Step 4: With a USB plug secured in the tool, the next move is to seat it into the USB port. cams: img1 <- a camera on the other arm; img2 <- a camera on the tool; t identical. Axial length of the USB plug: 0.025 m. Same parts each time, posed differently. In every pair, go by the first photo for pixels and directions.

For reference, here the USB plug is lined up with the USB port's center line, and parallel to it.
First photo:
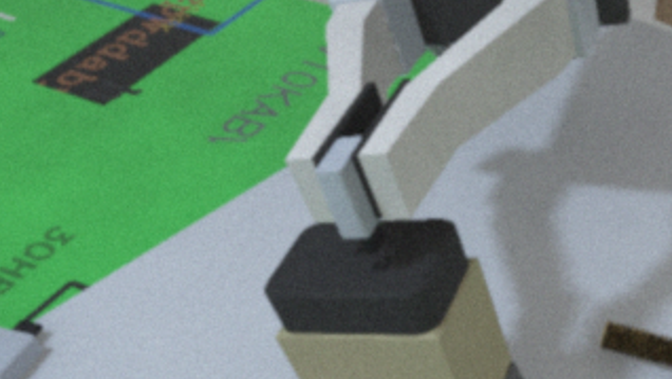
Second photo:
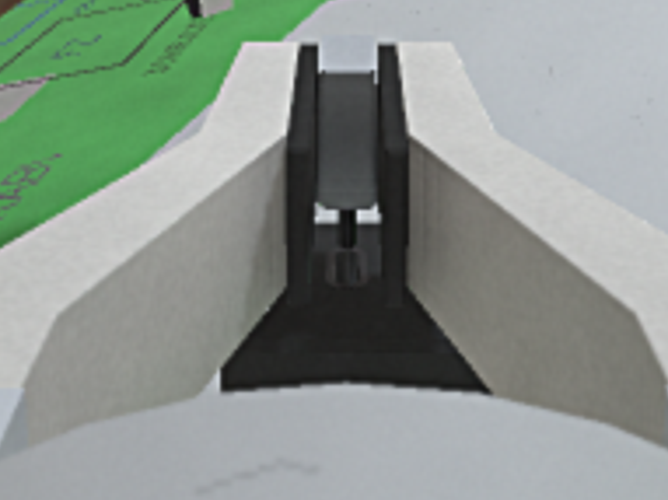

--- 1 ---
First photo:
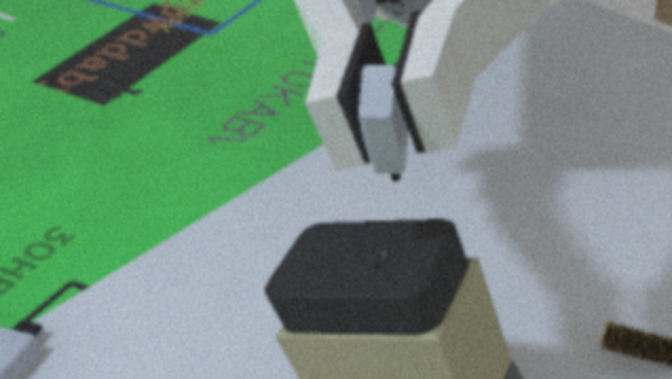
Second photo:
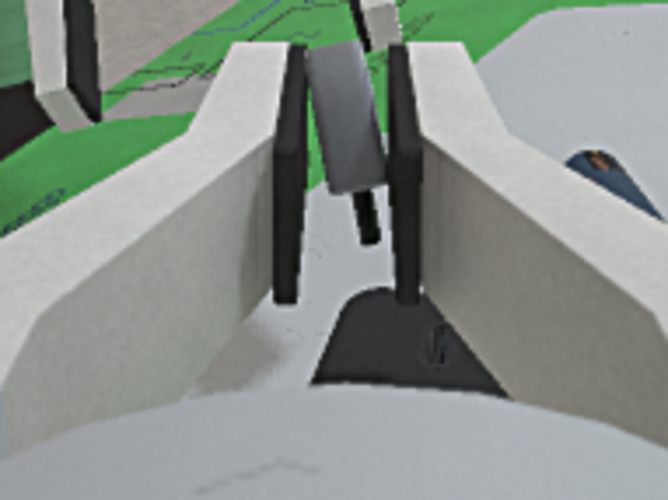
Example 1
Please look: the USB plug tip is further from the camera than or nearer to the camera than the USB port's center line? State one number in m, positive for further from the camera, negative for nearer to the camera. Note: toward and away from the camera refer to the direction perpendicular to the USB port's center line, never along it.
0.0034
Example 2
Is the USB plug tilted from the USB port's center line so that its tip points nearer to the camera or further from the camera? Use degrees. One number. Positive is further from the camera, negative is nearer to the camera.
23
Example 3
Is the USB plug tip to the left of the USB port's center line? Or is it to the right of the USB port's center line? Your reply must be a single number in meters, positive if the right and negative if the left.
0.0113
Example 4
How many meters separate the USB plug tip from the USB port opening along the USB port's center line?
0.0195 m

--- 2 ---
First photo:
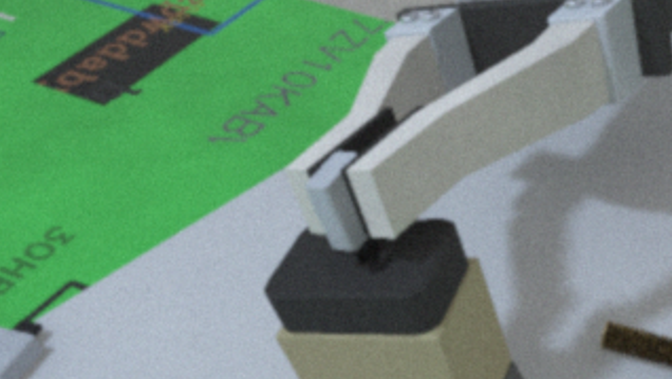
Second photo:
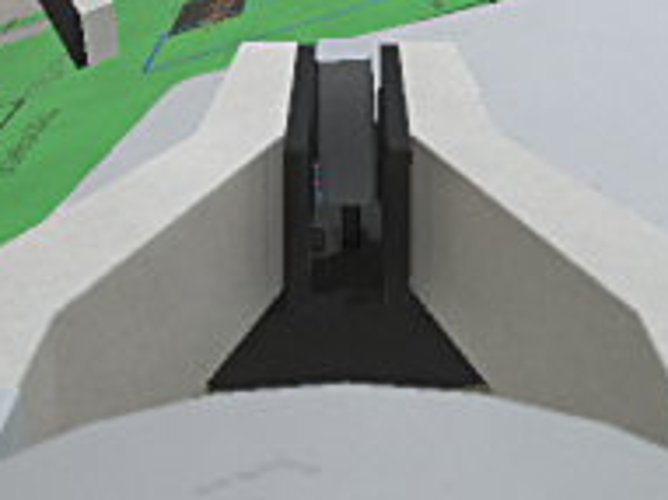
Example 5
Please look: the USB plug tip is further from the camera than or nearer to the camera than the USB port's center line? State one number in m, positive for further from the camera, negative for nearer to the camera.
0.0039
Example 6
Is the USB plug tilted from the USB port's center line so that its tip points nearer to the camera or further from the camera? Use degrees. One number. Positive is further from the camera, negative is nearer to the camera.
1
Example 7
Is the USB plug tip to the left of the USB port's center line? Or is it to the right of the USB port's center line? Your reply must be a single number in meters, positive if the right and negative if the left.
-0.0025
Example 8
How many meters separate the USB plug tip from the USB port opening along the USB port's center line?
0.0003 m
